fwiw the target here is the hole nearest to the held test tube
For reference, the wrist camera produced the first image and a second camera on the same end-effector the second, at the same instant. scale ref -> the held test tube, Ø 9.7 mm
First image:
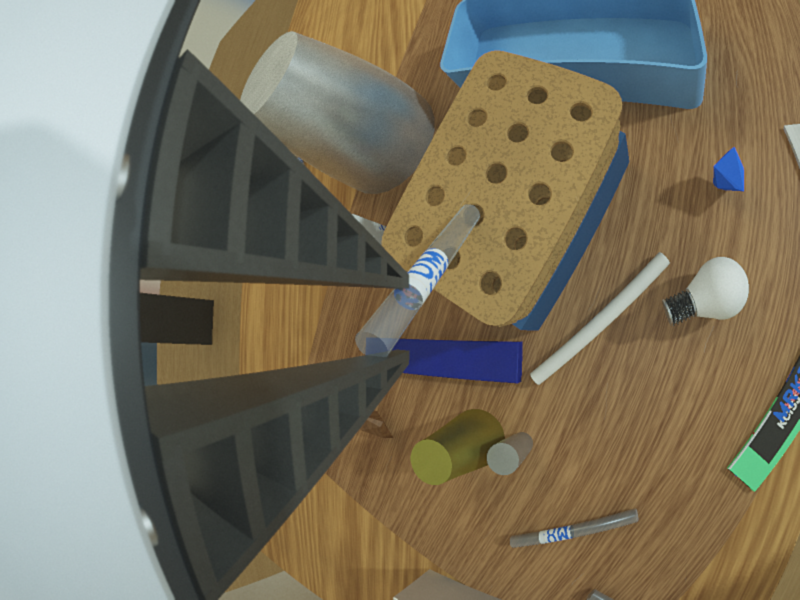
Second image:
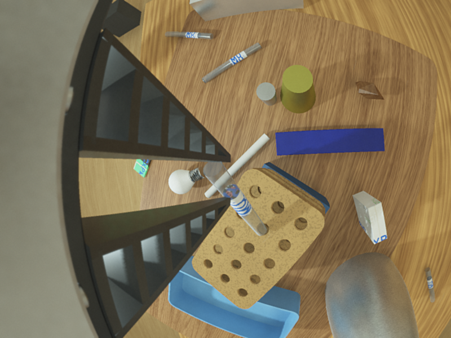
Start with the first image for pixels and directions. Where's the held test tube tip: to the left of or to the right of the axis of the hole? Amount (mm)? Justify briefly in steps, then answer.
Tip at (470, 213), hole at (472, 215)
Gap along the axis ≈ 3.7 mm
Pushed straight in, it lands at (472, 215)
Its miss has a component of 0.2 px right
Scale that way ≈ 2.0 px/mm
Offset = 0.2 / 2.0 = 0.1 mm
Answer: 0.1 mm right

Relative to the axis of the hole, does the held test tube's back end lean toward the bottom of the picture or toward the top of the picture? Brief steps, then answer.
Tip at (470, 213)
50 mm back along its center line: (431, 265)
If it were straight, that would be at (420, 180)
The difference has a component of 80.4 px toward the bottom of the picture
At about 2.84 px/mm, that's 80.4 / 2.84 = 28.3 mm
Its back end leans asin(28.3 / 50) = 34° that way, so its tip points toward the top of the picture
Answer: Down

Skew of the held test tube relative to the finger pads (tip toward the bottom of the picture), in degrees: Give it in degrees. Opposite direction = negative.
-34

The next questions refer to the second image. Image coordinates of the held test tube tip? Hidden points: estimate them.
(261, 230)

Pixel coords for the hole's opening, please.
(262, 229)

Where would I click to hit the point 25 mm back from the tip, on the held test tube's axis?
(253, 220)

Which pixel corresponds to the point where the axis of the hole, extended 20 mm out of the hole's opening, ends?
(254, 236)

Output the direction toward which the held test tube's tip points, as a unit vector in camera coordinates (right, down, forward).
[0.39, 0.56, 0.73]

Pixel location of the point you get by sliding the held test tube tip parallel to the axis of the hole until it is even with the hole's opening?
(262, 229)
